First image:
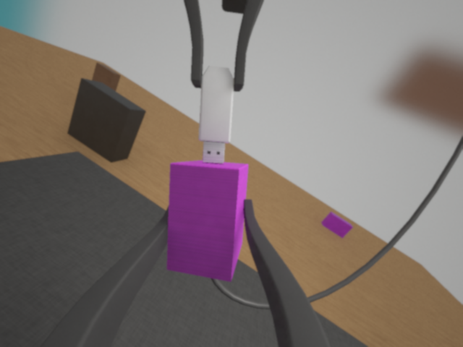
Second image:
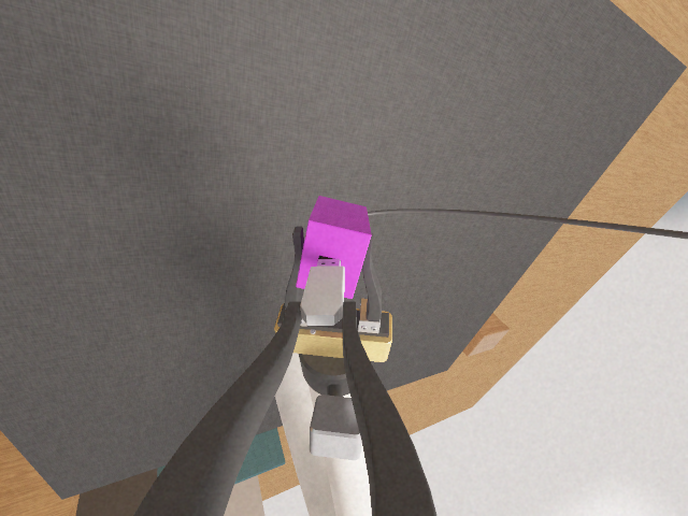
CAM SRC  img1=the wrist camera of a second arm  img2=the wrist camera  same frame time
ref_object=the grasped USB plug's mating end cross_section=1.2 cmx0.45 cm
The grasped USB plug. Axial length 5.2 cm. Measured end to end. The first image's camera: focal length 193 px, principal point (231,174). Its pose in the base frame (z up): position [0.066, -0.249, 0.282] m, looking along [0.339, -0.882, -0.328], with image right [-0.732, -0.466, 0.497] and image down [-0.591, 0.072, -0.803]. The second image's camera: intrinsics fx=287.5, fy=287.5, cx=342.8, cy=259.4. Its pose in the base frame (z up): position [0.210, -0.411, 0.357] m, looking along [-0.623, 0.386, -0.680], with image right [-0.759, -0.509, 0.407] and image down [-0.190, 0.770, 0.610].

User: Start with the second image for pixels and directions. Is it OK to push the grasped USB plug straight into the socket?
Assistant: Not yet. Twist the grasped USB plug 15° clockwise, as seen from its tail end. Then slide it straight in.
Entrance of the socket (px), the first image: (213,163)
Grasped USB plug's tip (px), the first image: (213,162)
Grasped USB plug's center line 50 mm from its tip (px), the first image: (218,72)
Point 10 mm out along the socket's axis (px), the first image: (214,146)
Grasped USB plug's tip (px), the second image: (329,262)
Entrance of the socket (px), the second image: (329,261)
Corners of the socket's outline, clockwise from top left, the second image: (319,255), (341,260), (339,268), (317,263)
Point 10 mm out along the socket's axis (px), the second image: (328,270)
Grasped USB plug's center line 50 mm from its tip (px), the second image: (320,317)
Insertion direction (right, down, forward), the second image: [0.02, -0.44, 0.90]
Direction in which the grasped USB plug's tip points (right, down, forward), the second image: [0.02, -0.44, 0.90]
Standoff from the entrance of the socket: 0.5 mm
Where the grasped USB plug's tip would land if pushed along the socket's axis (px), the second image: (329,262)
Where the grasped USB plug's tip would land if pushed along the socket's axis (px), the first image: (213,163)
